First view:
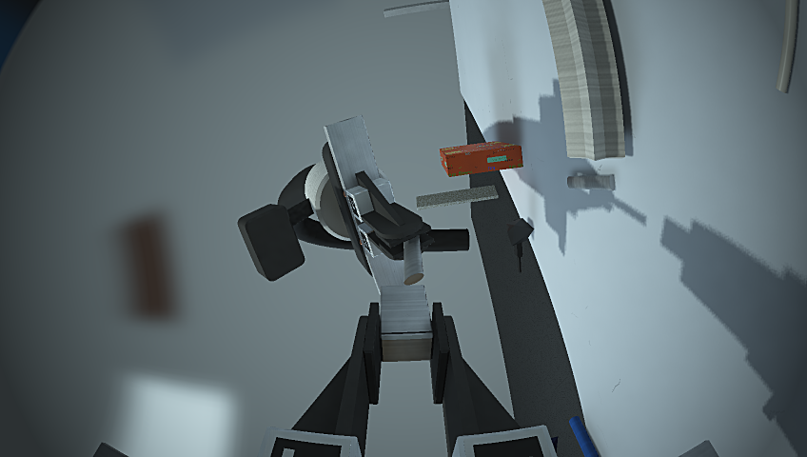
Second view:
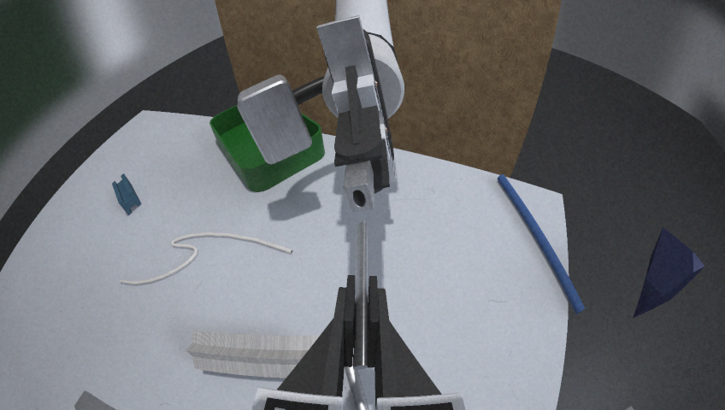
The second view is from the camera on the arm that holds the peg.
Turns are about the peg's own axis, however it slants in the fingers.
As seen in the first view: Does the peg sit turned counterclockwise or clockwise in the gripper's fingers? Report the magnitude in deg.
Counterclockwise, 16 degrees
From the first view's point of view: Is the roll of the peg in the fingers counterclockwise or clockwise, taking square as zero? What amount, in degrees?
Counterclockwise, 16 degrees
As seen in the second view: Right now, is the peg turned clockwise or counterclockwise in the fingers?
Clockwise
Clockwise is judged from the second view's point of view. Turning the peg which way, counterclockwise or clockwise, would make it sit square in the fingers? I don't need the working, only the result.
Counterclockwise
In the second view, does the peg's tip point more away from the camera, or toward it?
Away
